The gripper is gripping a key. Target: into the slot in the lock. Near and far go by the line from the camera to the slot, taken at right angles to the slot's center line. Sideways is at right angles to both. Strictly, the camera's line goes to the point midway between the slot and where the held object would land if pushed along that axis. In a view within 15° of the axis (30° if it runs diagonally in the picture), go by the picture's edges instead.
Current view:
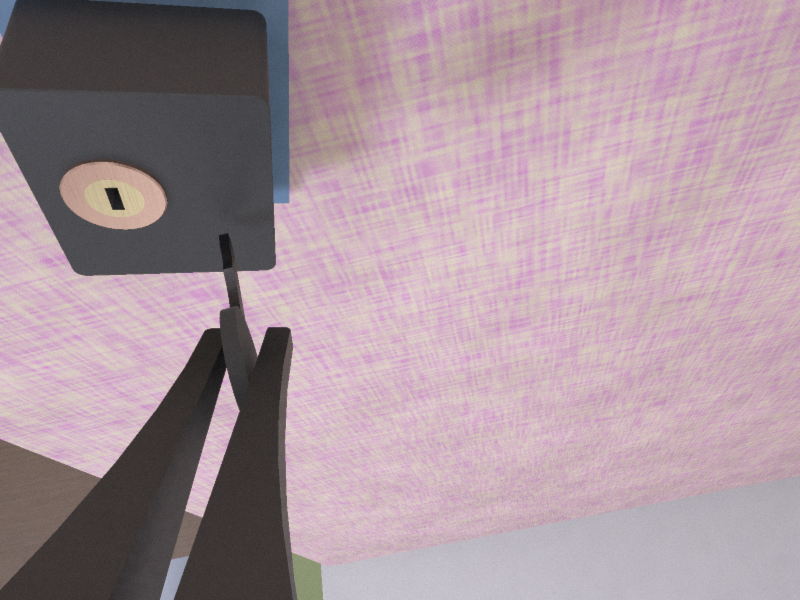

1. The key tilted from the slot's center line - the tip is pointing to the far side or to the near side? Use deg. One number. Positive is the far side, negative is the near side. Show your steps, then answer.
Tip at (224,236)
30 mm back along its center line: (238,322)
If it were straight, that would be at (223,333)
The difference has a component of 10.0 px to the near side
At about 2.17 px/mm, that's 10.0 / 2.17 = 4.6 mm
Its back end leans asin(4.6 / 30) = 9° that way, so its tip points to the far side
=> 9
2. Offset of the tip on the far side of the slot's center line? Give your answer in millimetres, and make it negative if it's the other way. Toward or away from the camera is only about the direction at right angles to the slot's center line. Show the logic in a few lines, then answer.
Tip at (224,236), slot at (115,199)
Gap along the axis ≈ 3.0 mm
Pushed straight in, it lands at (224,228)
Its miss has a component of 16.4 px to the far side
Scale that way ≈ 2.53 px/mm
Offset = 16.4 / 2.53 = 6.5 mm
=> 6.5
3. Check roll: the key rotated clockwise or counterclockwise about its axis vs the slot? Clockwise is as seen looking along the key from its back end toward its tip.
Counterclockwise
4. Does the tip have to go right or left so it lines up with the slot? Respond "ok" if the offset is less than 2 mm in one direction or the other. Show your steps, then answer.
Tip at (224,236), slot at (115,199)
Gap along the axis ≈ 3.0 mm
Pushed straight in, it lands at (224,228)
Its miss has a component of 111.5 px right
Scale that way ≈ 4.16 px/mm
Offset = 111.5 / 4.16 = 26.8 mm
=> Left
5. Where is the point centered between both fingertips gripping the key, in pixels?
(250,334)
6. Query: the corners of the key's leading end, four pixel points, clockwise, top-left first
(218,235), (228,232), (230,238), (221,240)
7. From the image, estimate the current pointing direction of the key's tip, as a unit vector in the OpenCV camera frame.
[-0.29, -0.75, 0.60]
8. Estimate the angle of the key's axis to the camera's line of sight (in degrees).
43
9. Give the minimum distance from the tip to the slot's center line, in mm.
27.6
